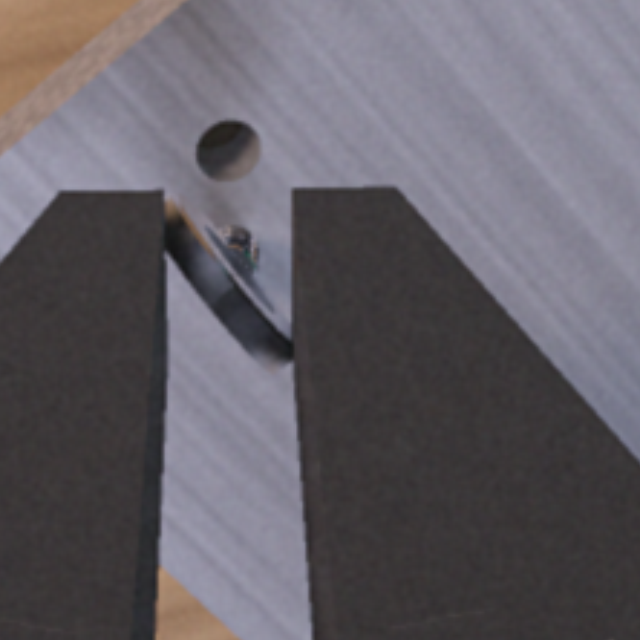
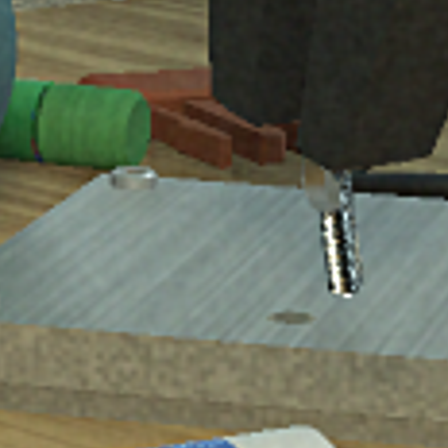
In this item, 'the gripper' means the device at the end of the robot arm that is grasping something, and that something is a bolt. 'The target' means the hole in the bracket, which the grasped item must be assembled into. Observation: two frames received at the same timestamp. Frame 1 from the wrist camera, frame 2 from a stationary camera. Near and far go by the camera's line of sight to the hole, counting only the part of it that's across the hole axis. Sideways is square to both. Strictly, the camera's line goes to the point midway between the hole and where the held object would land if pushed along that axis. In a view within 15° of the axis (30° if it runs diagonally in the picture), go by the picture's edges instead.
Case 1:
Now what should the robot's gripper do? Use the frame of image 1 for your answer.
Tilt the bolt's tail end 3° right and 25° to the far side, pivoting on its tip. Shift the bolt 3 mm right and 7 mm to the near side. Then slide it straight in.
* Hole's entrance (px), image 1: (228, 150)
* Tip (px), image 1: (233, 251)
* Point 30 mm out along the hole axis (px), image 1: (329, 353)
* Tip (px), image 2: (345, 286)
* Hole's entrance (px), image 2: (291, 317)
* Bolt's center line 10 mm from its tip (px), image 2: (336, 210)
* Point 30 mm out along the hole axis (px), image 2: (304, 37)
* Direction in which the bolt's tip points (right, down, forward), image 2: [0.06, 0.87, 0.48]
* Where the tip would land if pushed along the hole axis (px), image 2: (344, 309)
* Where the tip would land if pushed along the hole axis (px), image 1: (226, 236)
